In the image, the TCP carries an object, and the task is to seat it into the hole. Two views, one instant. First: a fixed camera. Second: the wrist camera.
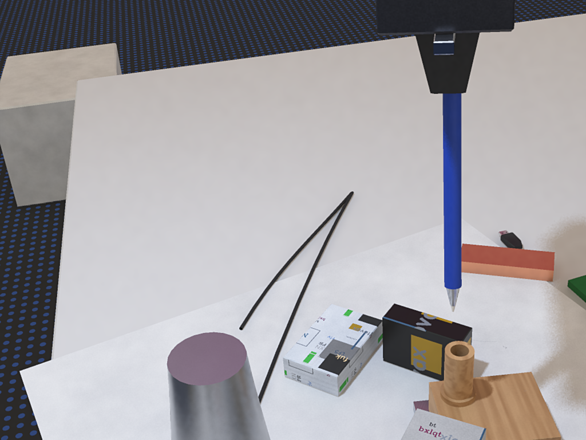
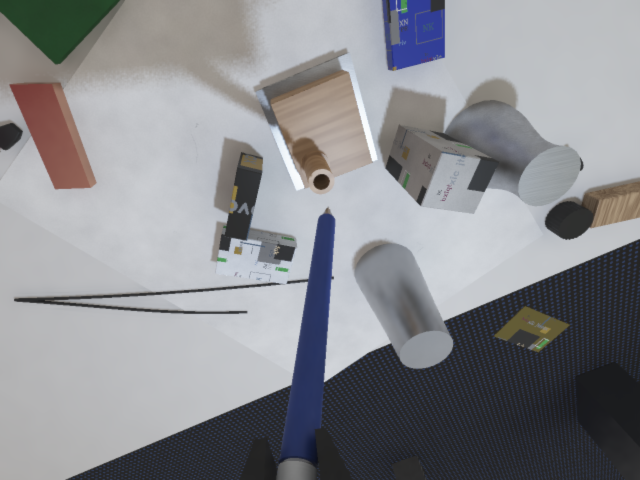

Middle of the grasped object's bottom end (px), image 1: (453, 311)
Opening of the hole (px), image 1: (459, 350)
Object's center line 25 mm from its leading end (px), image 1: (452, 270)
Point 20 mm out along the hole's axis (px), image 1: (460, 323)
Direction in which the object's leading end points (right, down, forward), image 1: [0.07, 0.94, 0.33]
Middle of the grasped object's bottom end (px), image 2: (328, 207)
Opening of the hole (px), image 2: (321, 181)
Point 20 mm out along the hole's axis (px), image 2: (326, 194)
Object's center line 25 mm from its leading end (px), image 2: (325, 230)
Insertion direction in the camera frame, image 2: [-0.12, -0.52, 0.85]
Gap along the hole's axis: 27.8 mm
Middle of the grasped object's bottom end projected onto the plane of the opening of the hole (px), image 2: (321, 188)
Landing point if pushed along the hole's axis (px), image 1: (451, 349)
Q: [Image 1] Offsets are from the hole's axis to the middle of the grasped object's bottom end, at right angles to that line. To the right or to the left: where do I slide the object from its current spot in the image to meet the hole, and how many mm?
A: To the right, 4.6 mm
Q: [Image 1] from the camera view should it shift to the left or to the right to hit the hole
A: to the right
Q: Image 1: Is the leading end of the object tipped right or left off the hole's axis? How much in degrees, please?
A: Right, 2°
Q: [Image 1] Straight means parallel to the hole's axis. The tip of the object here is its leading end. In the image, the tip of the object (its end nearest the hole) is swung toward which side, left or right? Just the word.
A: right
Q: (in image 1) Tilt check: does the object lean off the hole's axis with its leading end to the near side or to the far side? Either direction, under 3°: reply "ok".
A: Near side
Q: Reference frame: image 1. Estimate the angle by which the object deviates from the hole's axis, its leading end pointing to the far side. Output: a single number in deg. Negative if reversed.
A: -12
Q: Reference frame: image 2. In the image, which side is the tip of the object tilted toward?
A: Right
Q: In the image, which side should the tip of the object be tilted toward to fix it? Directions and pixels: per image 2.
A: Left
